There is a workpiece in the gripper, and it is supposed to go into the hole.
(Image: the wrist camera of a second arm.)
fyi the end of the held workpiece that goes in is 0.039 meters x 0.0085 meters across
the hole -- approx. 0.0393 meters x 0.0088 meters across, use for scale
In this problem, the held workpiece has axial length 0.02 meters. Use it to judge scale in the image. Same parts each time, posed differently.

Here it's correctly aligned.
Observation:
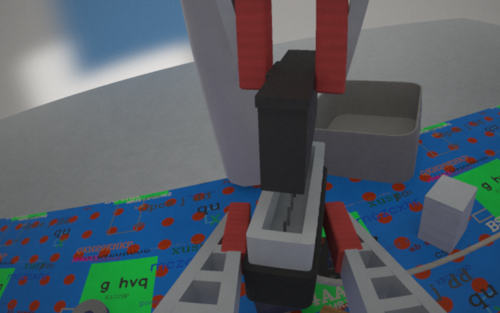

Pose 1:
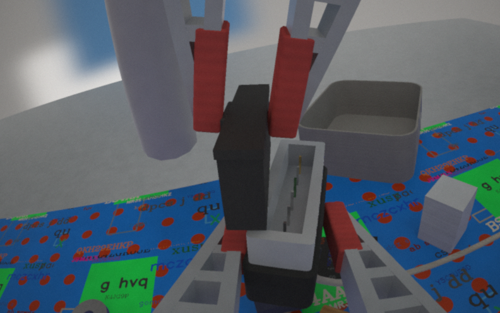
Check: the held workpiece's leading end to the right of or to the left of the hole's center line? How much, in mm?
Left, 10.8 mm
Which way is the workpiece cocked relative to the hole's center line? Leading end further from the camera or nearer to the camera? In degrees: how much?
Nearer, 1 degree
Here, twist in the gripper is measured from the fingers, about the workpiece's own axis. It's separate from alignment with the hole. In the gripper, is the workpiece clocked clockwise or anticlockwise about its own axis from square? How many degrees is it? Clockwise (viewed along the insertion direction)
Clockwise, 6 degrees
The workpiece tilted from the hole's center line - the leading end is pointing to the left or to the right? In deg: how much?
Right, 1 degree
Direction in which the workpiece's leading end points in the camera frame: [0.05, 0.92, 0.40]
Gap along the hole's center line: 0.6 mm

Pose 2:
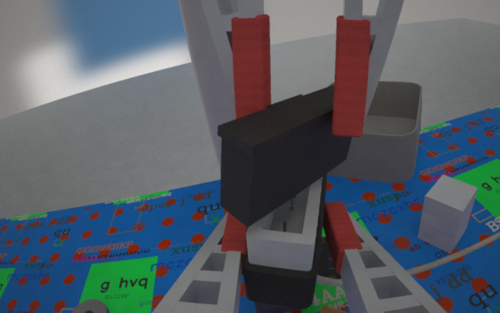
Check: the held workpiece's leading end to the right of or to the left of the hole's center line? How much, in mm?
Left, 0.4 mm
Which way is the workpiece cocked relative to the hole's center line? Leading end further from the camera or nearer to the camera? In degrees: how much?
Further, 2 degrees
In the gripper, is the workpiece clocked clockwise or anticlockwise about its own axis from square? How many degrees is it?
Clockwise, 31 degrees
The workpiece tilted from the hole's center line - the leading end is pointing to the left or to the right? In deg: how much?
Left, 7 degrees
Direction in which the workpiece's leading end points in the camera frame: [-0.08, 0.88, 0.46]
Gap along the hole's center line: 2.9 mm

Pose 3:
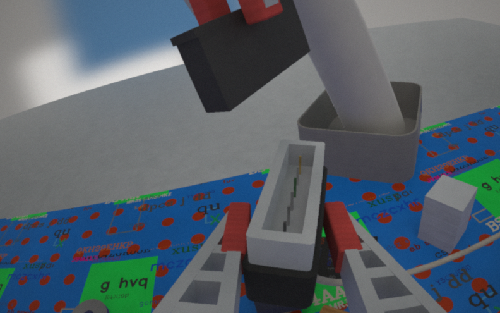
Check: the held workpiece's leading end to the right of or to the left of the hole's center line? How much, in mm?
Left, 7.6 mm
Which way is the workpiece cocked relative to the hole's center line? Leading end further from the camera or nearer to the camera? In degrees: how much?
0 degrees
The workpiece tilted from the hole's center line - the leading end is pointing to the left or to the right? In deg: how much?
Right, 19 degrees
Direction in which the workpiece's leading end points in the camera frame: [0.35, 0.86, 0.37]
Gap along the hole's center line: 23.7 mm

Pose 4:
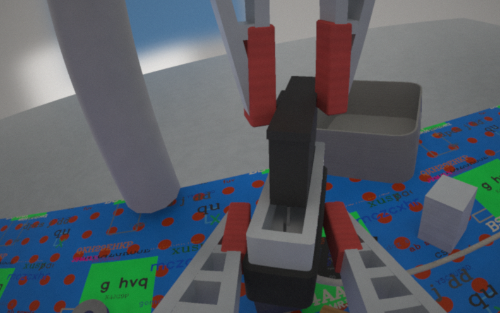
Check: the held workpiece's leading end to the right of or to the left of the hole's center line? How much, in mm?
Right, 0.8 mm
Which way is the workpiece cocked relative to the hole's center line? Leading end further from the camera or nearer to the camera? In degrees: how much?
0 degrees
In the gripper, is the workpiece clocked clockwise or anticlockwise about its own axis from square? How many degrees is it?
Clockwise, 29 degrees
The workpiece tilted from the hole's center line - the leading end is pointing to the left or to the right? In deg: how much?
0 degrees
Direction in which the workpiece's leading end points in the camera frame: [0.03, 0.91, 0.42]
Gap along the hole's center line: 0.2 mm

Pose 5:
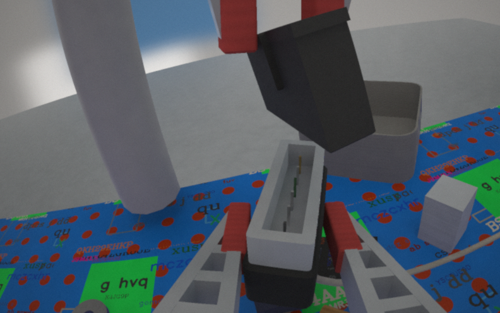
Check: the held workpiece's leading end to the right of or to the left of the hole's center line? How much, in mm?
Right, 2.8 mm
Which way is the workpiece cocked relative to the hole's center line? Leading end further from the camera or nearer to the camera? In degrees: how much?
Nearer, 5 degrees
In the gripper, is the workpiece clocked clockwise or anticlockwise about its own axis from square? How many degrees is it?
0 degrees
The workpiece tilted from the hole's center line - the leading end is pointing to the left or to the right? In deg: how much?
Right, 18 degrees
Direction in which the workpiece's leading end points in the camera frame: [0.33, 0.90, 0.28]
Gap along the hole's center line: 21.0 mm

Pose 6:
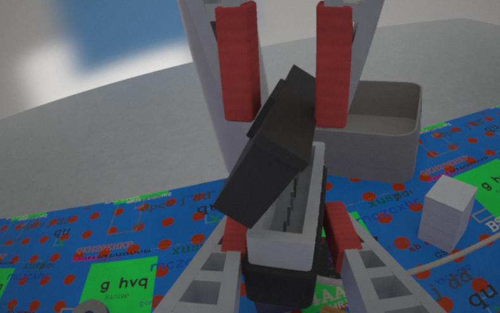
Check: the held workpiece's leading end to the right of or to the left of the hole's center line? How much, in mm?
Left, 9.7 mm
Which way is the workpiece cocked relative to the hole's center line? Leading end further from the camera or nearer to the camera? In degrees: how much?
Further, 7 degrees
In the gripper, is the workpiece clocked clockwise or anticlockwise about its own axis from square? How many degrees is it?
0 degrees
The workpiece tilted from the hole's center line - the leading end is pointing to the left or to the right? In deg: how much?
Left, 30 degrees
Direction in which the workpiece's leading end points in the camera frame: [-0.47, 0.74, 0.49]
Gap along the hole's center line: 7.8 mm

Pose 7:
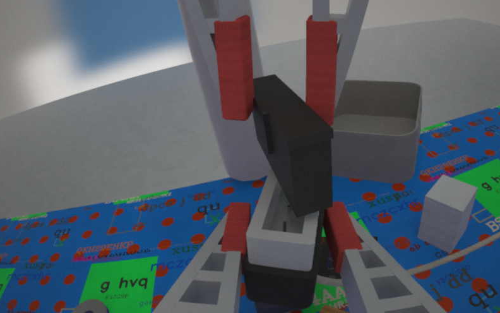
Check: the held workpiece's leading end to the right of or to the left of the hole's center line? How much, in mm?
Left, 1.6 mm
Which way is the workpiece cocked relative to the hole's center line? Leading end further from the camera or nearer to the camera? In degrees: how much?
Further, 2 degrees
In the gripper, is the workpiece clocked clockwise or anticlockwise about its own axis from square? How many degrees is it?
Anticlockwise, 26 degrees
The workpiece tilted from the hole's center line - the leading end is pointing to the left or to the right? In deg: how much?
Right, 6 degrees
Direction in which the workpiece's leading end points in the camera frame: [0.15, 0.89, 0.43]
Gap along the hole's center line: 2.2 mm
